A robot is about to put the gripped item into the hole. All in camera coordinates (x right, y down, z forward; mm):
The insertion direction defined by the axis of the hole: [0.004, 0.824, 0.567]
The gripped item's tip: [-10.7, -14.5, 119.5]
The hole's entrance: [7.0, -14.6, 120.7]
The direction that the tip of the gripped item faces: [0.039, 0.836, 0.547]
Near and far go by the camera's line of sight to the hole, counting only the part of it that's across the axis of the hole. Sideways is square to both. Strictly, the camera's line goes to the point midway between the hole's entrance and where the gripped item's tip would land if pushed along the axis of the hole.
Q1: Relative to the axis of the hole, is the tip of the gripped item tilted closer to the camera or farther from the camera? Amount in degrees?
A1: 1° closer
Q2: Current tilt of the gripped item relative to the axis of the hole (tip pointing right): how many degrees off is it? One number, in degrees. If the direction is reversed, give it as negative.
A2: 2
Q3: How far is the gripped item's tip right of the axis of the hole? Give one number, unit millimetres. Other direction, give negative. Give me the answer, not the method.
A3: -17.7
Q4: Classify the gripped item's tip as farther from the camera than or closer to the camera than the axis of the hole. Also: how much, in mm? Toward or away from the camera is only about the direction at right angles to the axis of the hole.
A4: 0.6 mm closer
